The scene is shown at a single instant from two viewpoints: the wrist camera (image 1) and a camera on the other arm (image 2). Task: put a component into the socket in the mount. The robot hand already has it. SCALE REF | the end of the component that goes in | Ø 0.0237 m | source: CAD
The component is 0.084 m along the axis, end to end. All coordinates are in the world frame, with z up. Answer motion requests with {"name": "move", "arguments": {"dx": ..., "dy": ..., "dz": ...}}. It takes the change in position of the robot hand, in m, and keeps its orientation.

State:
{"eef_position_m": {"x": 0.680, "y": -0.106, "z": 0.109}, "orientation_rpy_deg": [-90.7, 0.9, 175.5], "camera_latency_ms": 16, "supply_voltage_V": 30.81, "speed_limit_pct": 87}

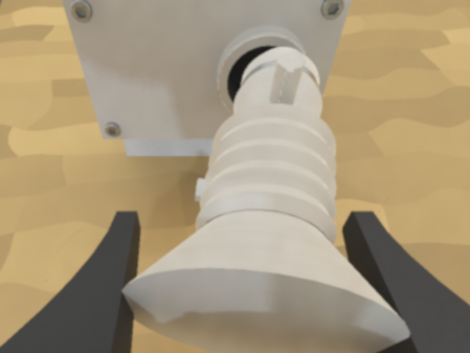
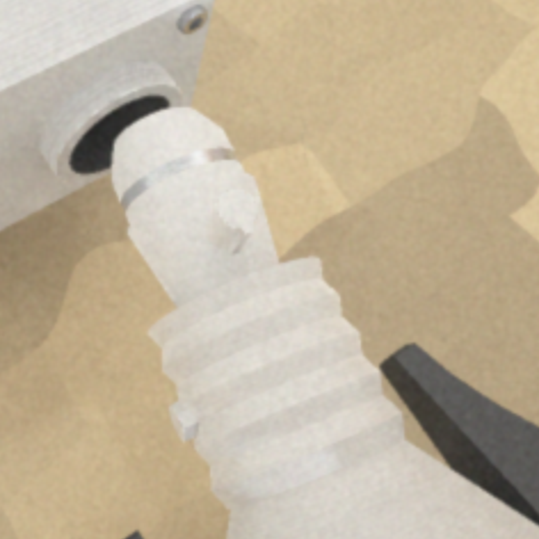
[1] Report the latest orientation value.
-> [-90.7, 0.9, 175.5]

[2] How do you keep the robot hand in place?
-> {"name": "move", "arguments": {"dx": 0.000, "dy": 0.000, "dz": 0.000}}
